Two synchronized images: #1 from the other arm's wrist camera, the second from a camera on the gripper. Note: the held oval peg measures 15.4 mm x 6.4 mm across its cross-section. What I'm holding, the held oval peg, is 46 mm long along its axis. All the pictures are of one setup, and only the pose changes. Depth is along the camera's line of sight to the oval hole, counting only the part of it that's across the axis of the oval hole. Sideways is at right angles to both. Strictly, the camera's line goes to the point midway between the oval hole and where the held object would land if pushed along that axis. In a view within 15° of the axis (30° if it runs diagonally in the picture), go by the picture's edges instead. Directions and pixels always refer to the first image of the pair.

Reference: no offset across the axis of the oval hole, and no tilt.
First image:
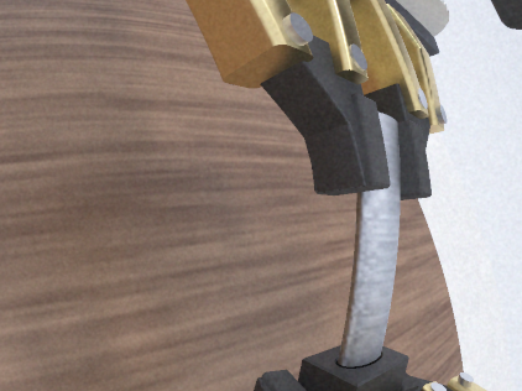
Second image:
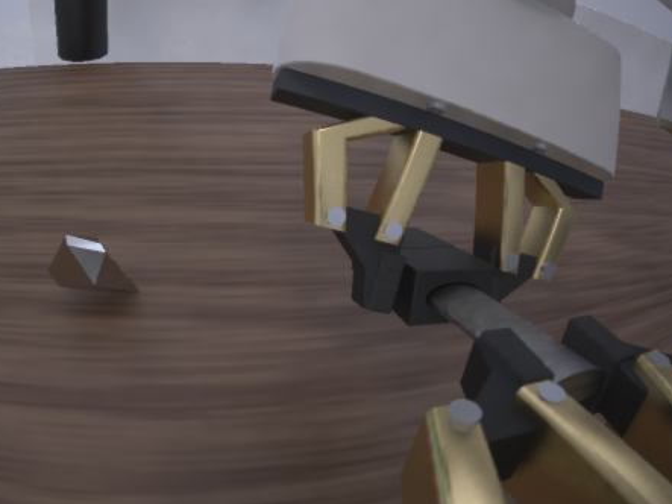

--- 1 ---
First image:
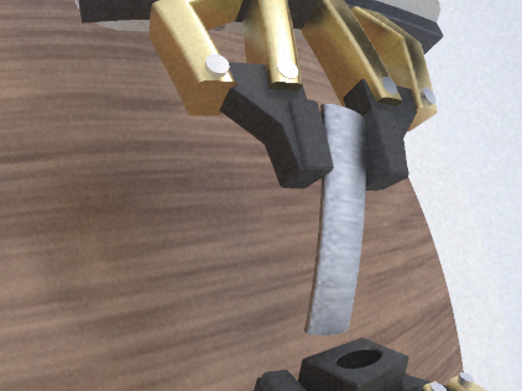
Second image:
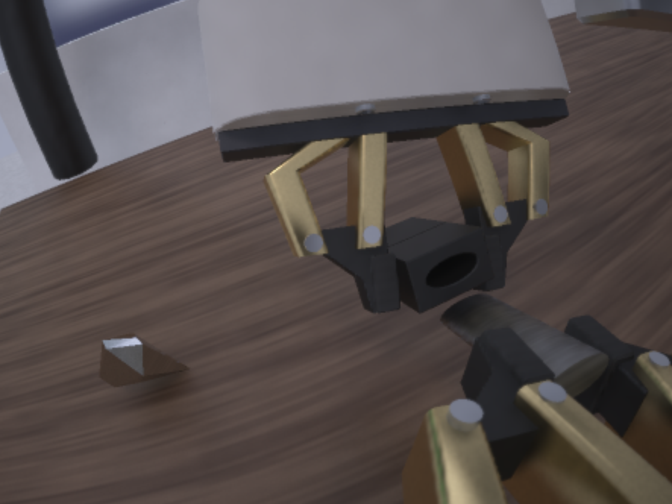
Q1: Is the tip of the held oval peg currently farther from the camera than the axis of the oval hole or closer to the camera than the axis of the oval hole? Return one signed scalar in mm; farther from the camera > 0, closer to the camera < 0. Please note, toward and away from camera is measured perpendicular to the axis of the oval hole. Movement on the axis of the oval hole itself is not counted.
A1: 5
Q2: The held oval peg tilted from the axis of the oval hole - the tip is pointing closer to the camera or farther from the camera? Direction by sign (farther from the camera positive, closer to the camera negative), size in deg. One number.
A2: -3
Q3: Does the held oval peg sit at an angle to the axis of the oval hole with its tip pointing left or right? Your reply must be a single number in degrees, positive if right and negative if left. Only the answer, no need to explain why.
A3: -2
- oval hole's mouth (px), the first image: (360, 357)

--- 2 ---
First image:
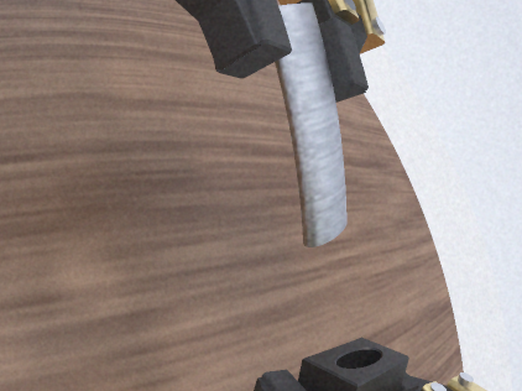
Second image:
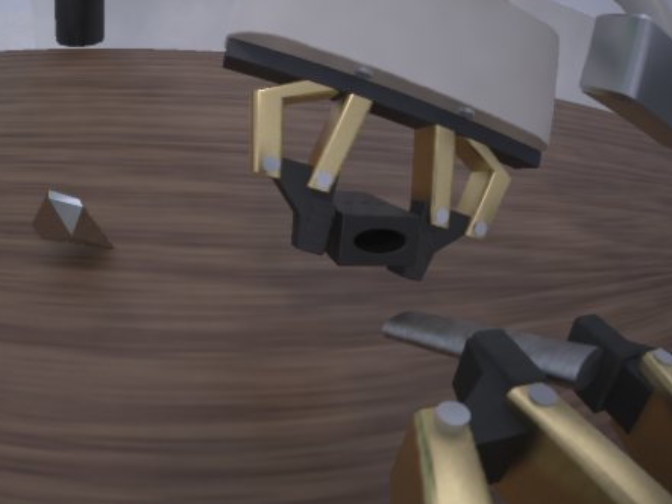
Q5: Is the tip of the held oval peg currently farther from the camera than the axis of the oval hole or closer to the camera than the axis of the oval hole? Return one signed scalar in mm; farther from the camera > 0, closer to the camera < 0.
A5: 8
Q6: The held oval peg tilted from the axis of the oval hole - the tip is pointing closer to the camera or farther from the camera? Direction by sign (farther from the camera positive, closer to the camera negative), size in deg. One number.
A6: 25
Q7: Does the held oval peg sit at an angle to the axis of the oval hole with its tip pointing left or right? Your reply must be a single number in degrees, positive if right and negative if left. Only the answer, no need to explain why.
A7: 3
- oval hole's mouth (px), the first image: (360, 357)

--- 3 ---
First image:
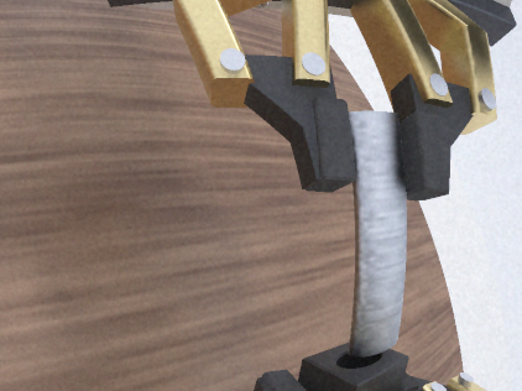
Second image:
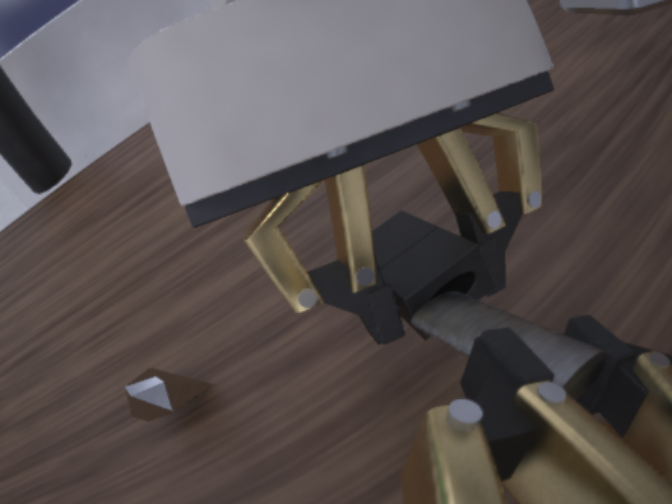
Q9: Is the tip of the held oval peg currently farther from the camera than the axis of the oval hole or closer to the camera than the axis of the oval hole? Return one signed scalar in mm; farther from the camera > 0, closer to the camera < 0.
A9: 5
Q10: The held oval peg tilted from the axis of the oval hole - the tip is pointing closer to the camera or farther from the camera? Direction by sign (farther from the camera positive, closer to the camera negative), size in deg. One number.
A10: 8
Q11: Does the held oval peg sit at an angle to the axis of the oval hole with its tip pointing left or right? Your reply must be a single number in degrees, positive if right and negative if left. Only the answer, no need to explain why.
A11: 4
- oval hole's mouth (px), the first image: (360, 357)
